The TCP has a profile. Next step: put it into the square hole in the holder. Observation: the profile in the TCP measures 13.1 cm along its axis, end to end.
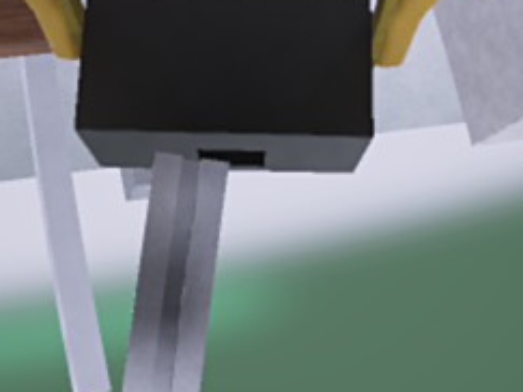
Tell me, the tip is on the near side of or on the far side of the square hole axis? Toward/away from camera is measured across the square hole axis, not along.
near side
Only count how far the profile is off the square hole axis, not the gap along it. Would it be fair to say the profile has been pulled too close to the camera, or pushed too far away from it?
pulled
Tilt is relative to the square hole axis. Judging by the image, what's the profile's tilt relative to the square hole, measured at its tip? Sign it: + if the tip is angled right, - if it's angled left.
6°
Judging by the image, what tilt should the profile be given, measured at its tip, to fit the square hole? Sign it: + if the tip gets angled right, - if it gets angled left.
-6°
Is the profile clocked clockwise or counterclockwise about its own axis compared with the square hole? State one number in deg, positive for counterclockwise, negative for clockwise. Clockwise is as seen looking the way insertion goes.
-8
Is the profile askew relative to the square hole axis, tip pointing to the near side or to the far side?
near side
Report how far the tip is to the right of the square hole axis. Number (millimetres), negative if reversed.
-6.3
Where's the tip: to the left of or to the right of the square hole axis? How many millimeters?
6.3 mm left
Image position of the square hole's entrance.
(231, 158)
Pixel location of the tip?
(190, 162)
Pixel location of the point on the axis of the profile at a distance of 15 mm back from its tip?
(175, 269)
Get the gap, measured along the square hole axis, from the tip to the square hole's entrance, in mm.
6.4
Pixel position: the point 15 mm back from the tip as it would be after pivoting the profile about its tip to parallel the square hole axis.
(186, 270)
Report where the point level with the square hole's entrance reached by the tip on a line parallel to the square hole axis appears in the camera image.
(192, 118)
